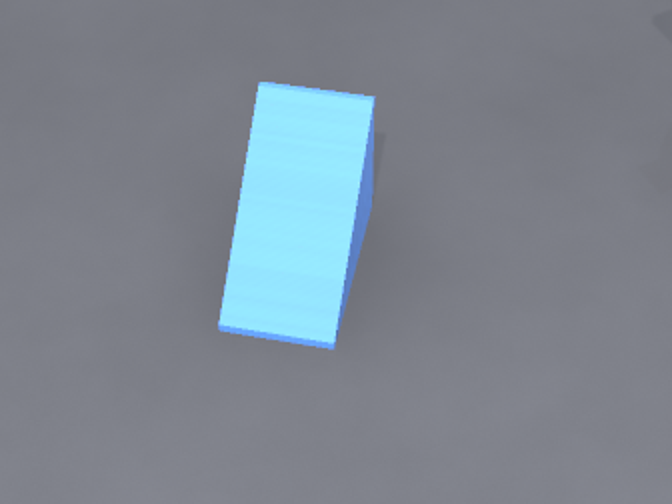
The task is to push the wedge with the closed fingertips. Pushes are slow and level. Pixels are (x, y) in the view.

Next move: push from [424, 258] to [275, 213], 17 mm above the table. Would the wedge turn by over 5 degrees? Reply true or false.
true
